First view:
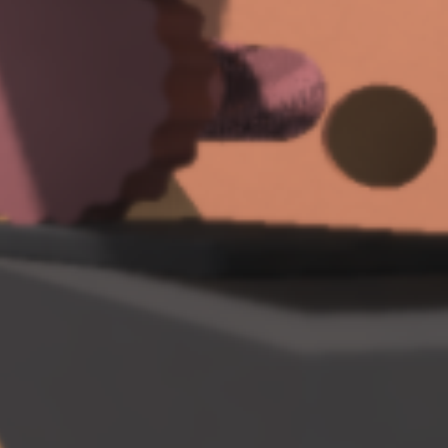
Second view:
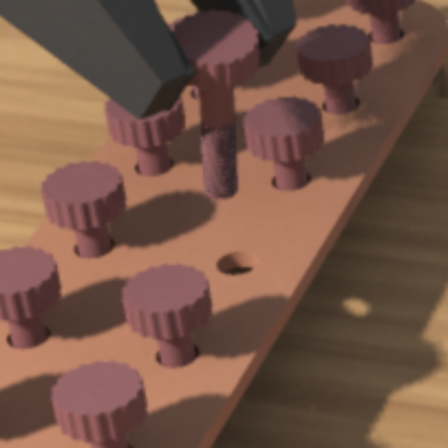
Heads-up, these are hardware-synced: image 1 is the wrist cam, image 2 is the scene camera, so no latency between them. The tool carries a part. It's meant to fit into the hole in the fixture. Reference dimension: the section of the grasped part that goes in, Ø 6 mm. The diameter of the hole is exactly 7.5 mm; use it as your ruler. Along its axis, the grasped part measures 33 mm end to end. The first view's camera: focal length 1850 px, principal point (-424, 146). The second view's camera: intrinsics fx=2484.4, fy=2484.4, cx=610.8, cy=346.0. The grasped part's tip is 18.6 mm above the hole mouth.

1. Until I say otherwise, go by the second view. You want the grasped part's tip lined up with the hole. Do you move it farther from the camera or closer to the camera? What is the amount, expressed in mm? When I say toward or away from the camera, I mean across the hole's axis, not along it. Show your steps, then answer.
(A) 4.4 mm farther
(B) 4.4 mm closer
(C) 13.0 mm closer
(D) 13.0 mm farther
Tip at (221, 189), hole at (237, 263)
Gap along the axis ≈ 18.6 mm
Pushed straight in, it lands at (235, 277)
Its miss has a component of 13.9 px closer to the camera
Scale that way ≈ 3.14 px/mm
Offset = 13.9 / 3.14 = 4.4 mm
So: A

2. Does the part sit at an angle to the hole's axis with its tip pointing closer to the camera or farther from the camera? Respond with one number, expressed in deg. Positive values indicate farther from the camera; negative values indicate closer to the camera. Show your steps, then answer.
Tip at (221, 189)
30 mm back along its center line: (214, 53)
If it were straight, that would be at (196, 37)
The difference has a component of 15.6 px closer to the camera
At about 2.95 px/mm, that's 15.6 / 2.95 = 5.3 mm
Its rear end leans asin(5.3 / 30) = 10° that way, so its tip points farther from the camera
So: 10
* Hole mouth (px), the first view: (378, 137)
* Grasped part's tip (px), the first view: (281, 95)
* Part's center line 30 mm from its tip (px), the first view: (60, 82)
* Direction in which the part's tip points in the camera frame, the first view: [0.66, 0.00, 0.76]
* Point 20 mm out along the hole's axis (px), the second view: (221, 168)
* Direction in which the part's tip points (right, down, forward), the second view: [-0.08, 0.70, 0.71]
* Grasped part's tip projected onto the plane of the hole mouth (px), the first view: (324, 98)

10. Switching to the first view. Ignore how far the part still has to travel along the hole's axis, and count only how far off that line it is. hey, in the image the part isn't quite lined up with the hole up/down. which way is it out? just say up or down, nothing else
up

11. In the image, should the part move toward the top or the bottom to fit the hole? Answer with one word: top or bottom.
bottom
